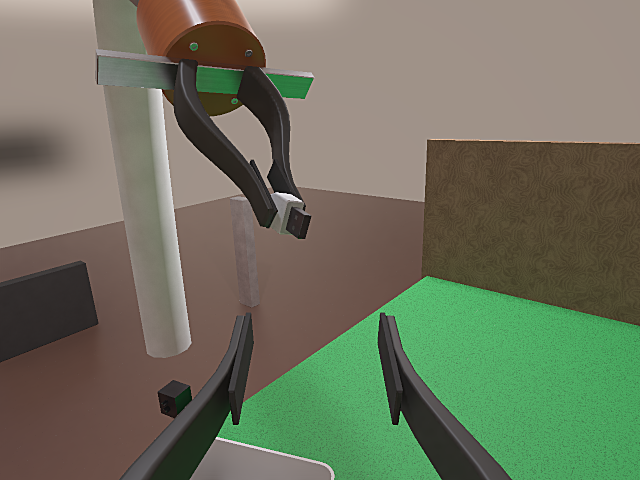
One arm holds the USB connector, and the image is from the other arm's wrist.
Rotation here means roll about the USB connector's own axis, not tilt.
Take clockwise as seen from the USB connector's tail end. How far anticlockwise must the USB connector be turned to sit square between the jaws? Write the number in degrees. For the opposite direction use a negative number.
-10.0
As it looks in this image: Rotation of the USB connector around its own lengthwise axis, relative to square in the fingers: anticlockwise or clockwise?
clockwise
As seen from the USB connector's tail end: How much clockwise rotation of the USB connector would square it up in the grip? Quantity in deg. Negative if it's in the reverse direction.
10.0
